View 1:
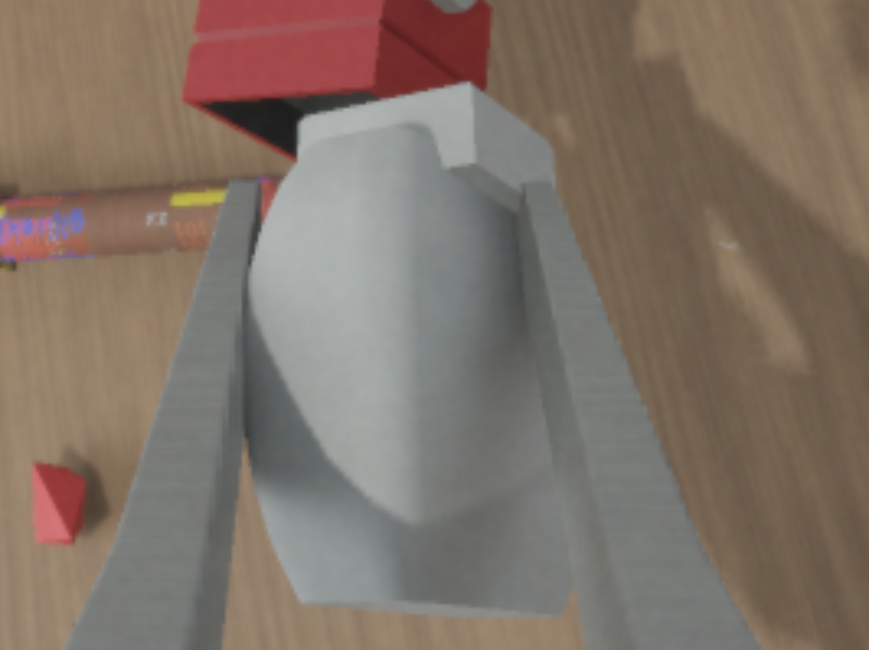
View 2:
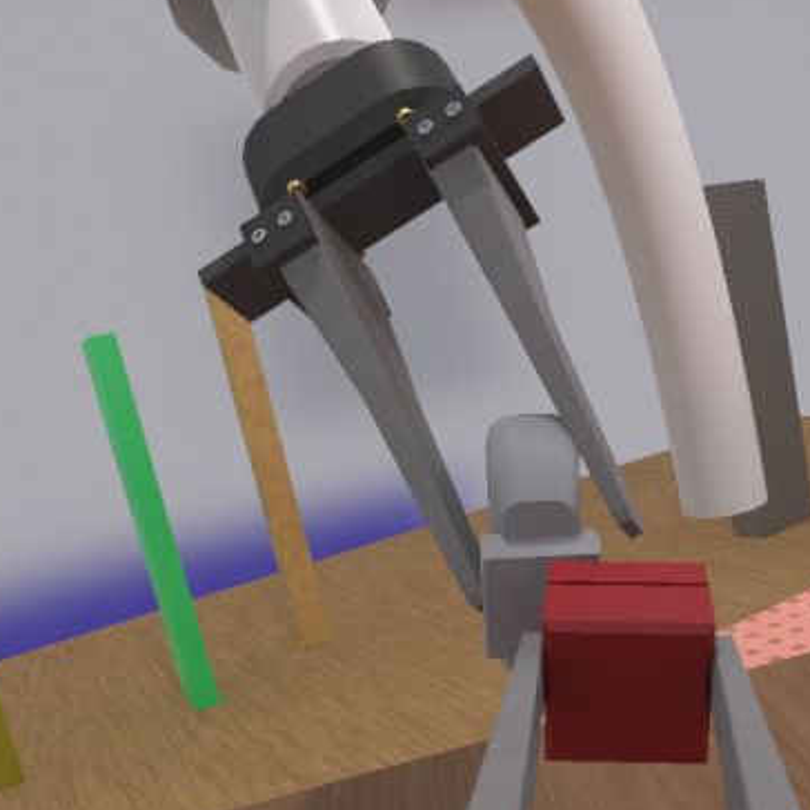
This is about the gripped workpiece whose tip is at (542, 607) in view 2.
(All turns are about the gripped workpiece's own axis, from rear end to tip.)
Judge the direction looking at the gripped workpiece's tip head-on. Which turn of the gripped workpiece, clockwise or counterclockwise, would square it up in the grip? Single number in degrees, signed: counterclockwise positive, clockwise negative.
30
